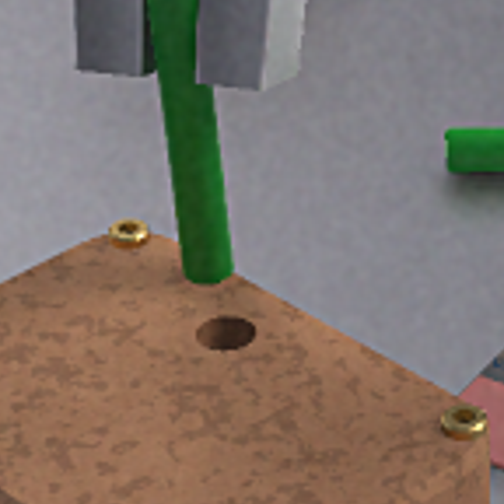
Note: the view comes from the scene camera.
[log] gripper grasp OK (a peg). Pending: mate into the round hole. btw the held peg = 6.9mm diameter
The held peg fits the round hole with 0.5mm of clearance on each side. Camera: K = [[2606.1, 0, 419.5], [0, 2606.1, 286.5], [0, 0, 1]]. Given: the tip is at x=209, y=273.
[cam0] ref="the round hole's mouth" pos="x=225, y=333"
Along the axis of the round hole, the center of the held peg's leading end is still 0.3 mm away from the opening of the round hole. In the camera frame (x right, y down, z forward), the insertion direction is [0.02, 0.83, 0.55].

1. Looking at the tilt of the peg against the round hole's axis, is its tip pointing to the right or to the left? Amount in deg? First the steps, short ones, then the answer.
Tip at x=209, y=273
30 mm back along its center line: x=185, y=81
If it were straight, that would be at x=194, y=77
The difference has a component of 9.9 px to the left
At about 7.85 px/mm, that's 9.9 / 7.85 = 1.3 mm
Its rear end leans asin(1.3 / 30) = 2° that way, so its tip points to the right
So: 2° right

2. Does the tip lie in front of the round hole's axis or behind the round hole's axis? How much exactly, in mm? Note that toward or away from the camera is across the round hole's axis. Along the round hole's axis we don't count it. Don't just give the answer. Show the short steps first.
Tip at x=209, y=273, round hole at x=225, y=333
Gap along the axis ≈ 0.3 mm
Pushed straight in, it lands at x=209, y=275
Its miss has a component of 59.3 px away from the viewer
Scale that way ≈ 4.19 px/mm
Offset = 59.3 / 4.19 = 14.2 mm
So: 14.2 mm behind

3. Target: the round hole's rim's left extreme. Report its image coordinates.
x=195, y=335

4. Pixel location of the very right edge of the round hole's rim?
x=256, y=331

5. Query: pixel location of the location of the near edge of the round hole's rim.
x=227, y=350

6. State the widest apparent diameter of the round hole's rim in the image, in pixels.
61

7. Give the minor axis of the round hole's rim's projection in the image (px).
34

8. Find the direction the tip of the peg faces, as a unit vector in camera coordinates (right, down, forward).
[0.05, 0.81, 0.58]

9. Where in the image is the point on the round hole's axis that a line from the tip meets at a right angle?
x=225, y=331
